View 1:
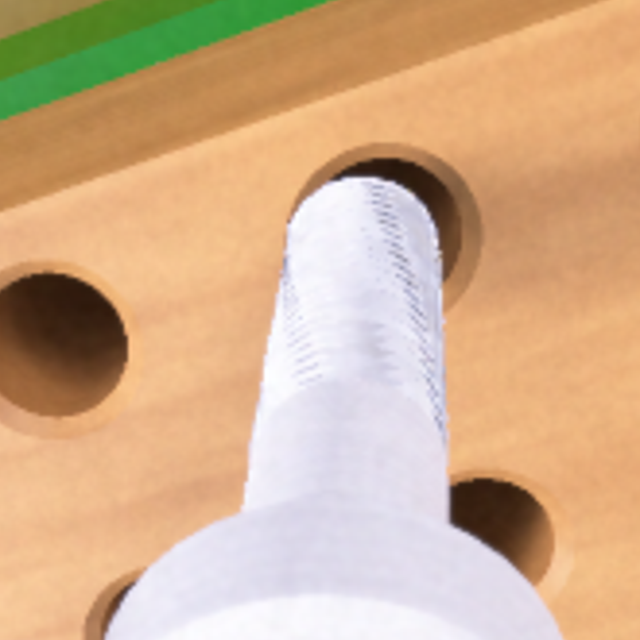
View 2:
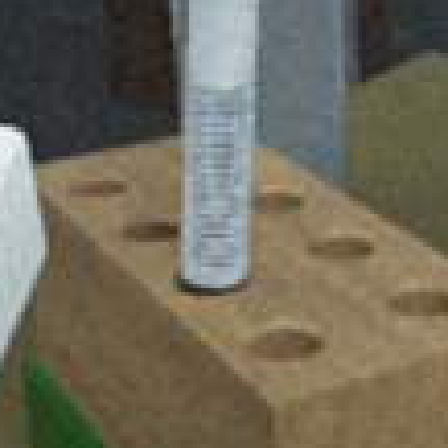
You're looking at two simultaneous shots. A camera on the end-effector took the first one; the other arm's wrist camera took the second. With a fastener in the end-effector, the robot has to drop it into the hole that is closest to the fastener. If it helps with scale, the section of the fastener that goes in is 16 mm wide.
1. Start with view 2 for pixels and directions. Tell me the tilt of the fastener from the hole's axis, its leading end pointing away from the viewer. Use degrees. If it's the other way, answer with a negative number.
2
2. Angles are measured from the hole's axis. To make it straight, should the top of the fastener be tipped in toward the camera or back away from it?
It should be tipped 2 degrees back away from the camera.
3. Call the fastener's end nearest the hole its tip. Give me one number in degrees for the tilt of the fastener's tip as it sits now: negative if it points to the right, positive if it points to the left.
+5°
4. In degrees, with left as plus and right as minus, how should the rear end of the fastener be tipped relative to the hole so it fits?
+5°
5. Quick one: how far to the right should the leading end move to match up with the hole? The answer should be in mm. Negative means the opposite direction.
0
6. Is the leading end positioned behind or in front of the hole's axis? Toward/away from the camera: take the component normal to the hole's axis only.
in front
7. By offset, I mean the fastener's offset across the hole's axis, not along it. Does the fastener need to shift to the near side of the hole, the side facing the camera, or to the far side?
far
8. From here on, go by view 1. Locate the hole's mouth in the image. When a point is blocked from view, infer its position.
(383, 241)
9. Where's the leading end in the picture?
(362, 248)
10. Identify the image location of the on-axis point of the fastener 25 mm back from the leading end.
(356, 343)
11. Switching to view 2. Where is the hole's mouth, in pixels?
(212, 278)
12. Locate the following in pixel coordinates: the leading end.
(213, 273)
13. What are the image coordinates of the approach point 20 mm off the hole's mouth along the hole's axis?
(207, 202)
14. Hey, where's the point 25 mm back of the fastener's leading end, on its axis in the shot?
(217, 179)
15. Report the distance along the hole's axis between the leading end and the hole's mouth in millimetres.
2 mm
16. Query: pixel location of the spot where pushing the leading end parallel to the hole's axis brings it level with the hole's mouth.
(214, 281)
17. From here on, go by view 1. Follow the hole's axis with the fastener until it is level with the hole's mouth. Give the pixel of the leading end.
(362, 243)
